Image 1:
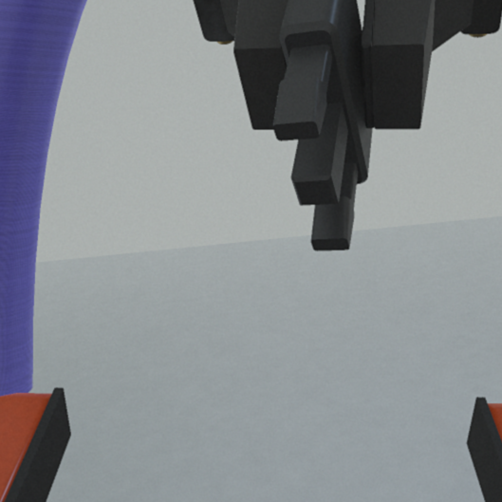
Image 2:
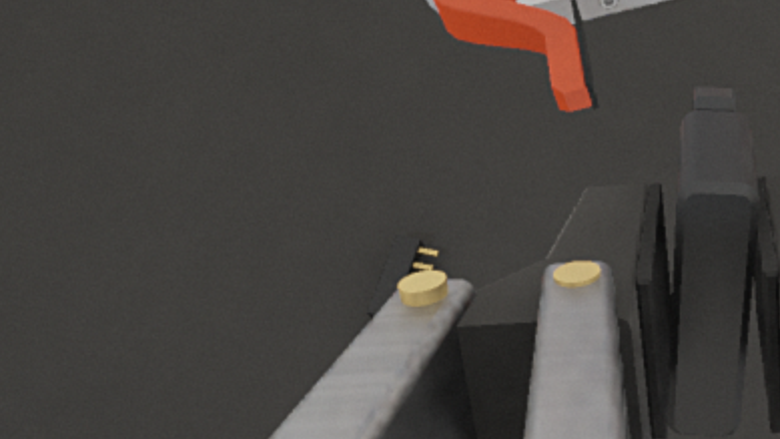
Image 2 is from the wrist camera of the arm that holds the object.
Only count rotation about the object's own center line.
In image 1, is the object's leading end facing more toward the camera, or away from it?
Toward

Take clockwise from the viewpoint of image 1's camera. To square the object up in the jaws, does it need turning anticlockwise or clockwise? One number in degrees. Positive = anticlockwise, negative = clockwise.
-7

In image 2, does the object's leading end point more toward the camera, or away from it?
Away
